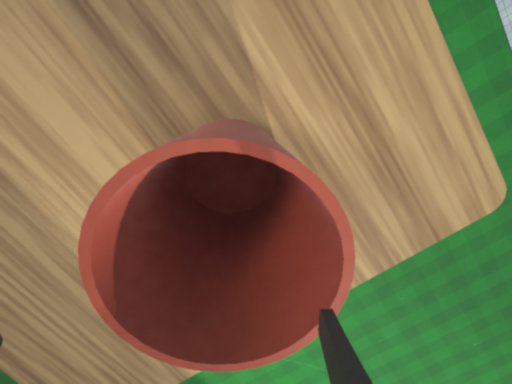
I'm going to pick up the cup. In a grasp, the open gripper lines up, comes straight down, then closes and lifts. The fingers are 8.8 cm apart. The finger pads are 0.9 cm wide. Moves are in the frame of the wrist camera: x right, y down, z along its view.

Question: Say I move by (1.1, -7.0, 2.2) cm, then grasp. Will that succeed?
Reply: No.

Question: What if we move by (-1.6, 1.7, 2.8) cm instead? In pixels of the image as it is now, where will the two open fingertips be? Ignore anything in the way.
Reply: (14, 345) and (261, 337)

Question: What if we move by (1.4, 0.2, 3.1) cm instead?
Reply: (101, 301) and (340, 294)
